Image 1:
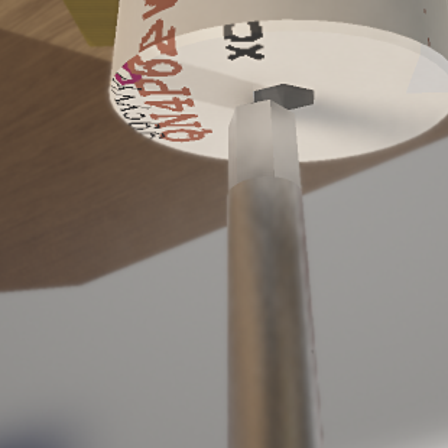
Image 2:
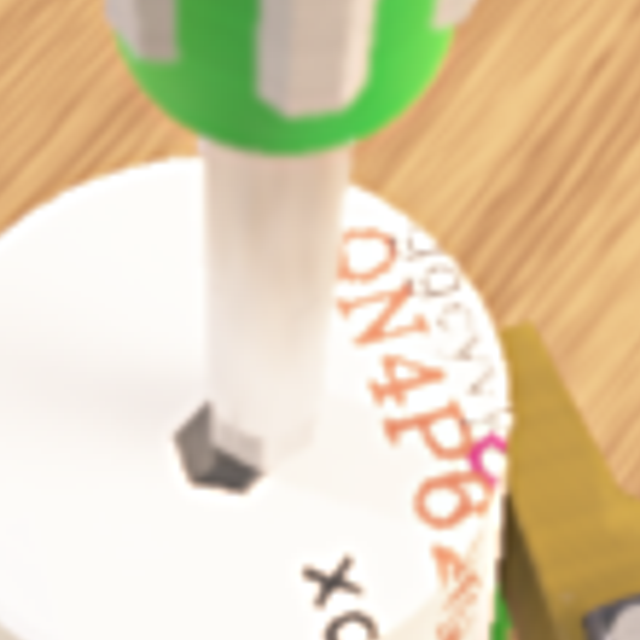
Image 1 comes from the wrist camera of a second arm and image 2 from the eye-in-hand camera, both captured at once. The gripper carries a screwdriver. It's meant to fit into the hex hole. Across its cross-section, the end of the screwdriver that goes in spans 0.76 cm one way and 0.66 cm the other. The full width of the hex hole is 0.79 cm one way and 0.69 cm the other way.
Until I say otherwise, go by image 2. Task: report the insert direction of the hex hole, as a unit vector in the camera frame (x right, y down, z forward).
[-0.01, 0.68, 0.73]

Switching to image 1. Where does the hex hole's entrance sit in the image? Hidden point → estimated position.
(283, 97)

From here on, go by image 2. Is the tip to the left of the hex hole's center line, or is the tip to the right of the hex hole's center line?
right

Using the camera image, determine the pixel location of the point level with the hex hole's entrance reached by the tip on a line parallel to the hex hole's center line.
(264, 434)

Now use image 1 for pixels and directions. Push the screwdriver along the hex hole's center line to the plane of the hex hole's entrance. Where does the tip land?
(261, 98)

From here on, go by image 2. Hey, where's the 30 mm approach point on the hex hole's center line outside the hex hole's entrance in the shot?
(213, 187)

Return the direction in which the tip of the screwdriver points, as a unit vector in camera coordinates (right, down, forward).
[-0.04, 0.46, 0.89]

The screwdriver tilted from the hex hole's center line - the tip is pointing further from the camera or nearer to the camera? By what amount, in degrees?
15 degrees further

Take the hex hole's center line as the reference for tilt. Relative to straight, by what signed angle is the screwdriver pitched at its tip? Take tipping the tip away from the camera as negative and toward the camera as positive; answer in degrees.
-15°

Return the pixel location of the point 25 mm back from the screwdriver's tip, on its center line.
(268, 304)

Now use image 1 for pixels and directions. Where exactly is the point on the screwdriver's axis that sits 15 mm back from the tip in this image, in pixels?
(266, 242)

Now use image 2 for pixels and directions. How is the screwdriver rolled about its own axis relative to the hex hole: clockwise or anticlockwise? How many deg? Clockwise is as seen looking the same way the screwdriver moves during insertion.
17 degrees clockwise

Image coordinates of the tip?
(263, 417)

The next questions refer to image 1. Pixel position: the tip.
(261, 117)

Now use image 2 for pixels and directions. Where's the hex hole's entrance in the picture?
(228, 446)

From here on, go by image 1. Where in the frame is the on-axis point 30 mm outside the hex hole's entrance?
(288, 399)

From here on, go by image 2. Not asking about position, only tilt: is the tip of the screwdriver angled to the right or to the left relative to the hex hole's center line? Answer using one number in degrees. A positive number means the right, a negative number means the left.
-1

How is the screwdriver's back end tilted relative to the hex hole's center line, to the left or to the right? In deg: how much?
1 degree right
